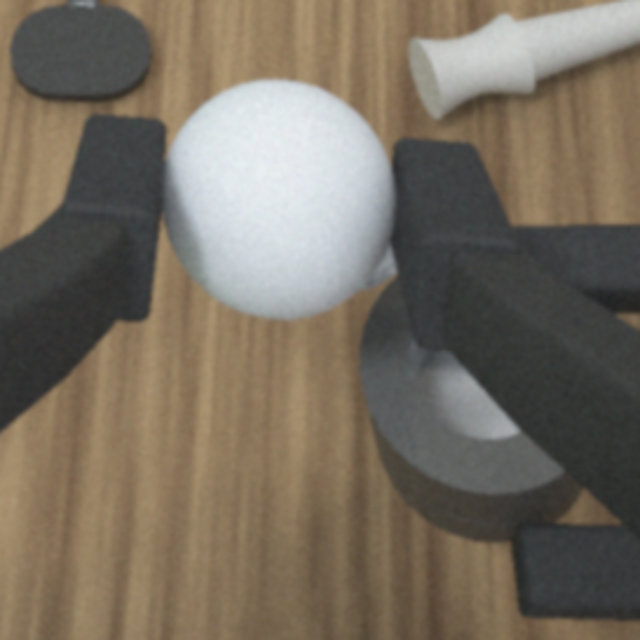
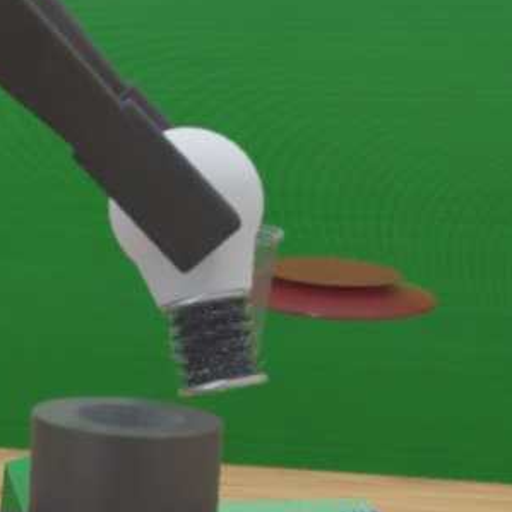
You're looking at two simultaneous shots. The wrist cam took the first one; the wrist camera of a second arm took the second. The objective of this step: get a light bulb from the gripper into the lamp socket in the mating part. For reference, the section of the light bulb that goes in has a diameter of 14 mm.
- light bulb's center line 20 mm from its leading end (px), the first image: [303, 208]
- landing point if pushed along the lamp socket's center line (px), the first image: [356, 238]
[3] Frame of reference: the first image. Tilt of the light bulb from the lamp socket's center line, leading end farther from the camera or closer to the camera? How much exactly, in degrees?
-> 13 degrees farther
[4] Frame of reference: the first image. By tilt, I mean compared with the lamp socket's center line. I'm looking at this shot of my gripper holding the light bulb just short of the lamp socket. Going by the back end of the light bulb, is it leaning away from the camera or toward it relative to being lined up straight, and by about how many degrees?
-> Toward the camera, 13°
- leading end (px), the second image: [223, 388]
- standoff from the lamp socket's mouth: 0.23 cm
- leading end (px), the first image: [354, 231]
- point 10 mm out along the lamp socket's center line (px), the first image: [481, 337]
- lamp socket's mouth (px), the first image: [481, 365]
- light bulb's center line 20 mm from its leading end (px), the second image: [196, 260]
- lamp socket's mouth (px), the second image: [126, 415]
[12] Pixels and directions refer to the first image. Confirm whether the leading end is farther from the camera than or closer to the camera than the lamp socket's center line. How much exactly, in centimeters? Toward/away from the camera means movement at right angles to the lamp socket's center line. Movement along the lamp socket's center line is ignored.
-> 1.53 cm farther
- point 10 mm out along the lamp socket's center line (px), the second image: [130, 344]
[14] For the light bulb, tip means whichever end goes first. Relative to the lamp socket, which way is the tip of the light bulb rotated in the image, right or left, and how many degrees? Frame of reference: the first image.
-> Right, 13 degrees
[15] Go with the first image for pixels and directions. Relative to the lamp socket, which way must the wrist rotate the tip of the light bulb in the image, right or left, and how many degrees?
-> Left, 13 degrees
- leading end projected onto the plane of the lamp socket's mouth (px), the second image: [222, 404]
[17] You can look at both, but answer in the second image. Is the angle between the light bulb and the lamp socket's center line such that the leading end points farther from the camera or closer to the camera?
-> closer
